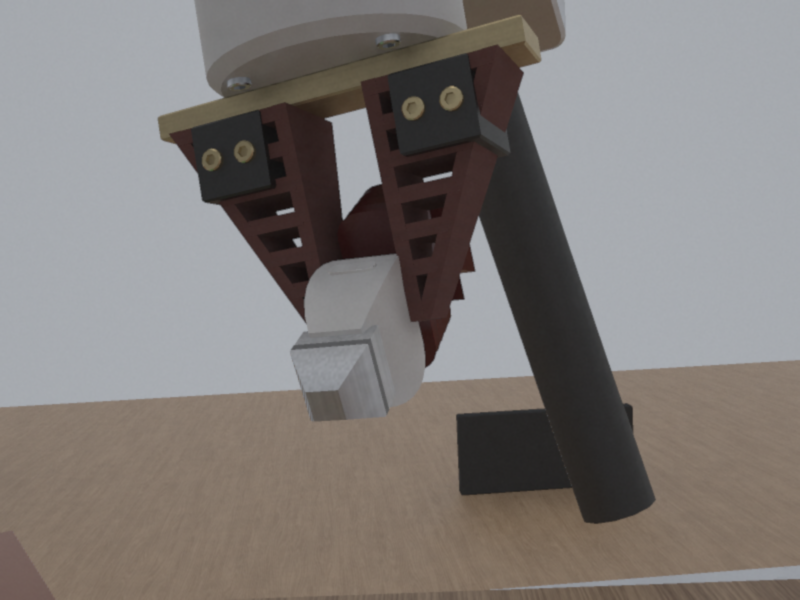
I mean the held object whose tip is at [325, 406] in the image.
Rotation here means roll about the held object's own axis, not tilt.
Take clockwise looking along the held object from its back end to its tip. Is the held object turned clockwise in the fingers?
no
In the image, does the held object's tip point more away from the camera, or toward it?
toward
